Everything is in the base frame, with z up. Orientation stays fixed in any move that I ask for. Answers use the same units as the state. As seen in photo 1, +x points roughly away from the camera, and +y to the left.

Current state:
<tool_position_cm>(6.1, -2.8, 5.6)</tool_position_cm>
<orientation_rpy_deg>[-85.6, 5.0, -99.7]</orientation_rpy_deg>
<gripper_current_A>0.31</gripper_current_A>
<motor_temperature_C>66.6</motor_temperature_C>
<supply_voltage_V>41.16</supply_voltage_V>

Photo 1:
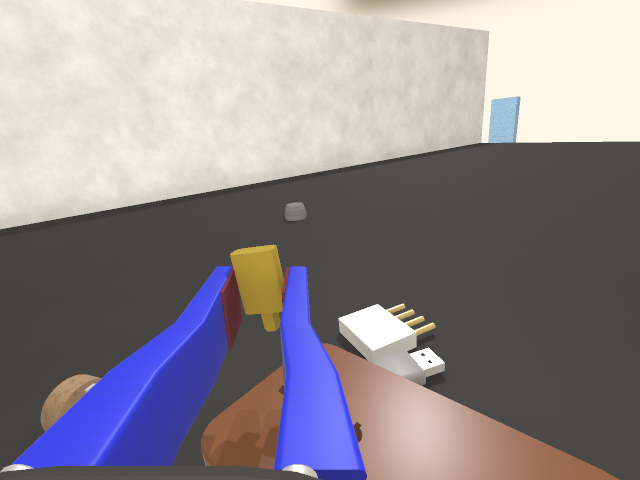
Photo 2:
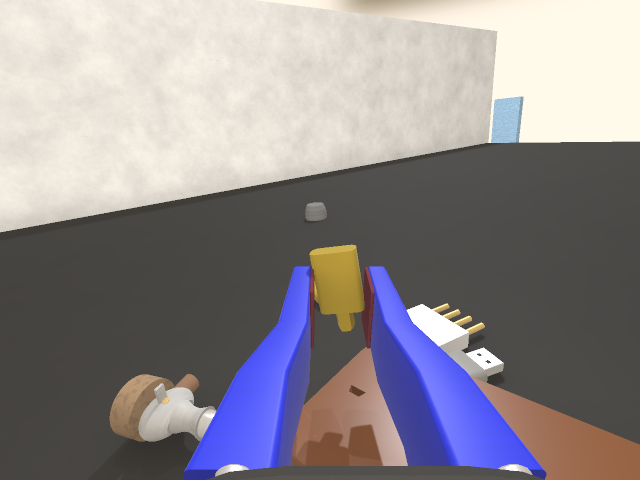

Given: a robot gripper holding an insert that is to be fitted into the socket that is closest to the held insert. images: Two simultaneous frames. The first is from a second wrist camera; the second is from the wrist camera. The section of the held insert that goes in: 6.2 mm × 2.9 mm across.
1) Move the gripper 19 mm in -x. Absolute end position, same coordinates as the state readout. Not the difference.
(4.2, -2.8, 5.6)
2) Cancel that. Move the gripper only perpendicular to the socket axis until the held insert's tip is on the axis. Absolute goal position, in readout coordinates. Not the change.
(5.8, -2.9, 5.6)
